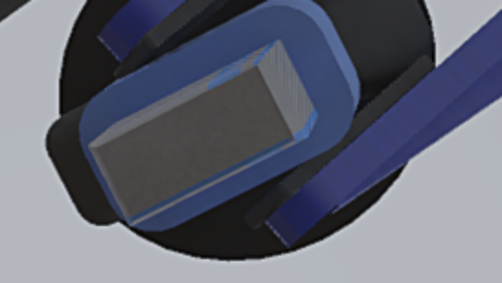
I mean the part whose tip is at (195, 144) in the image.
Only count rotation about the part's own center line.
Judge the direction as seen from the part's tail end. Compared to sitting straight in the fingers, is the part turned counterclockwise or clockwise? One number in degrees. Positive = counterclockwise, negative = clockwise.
16
